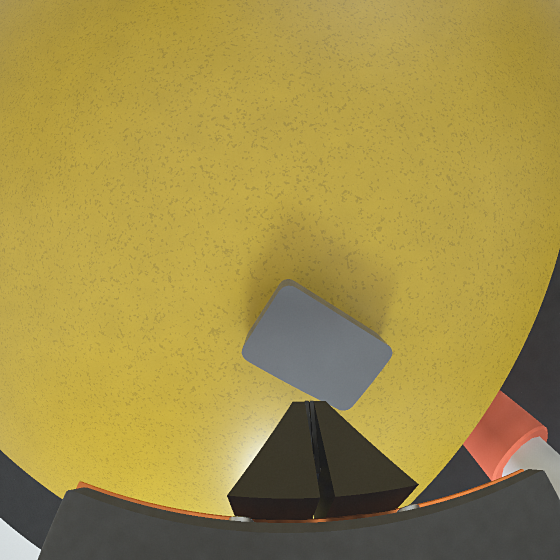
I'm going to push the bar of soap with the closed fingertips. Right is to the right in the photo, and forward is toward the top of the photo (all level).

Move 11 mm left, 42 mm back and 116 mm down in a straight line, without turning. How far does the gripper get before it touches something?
About 79 mm
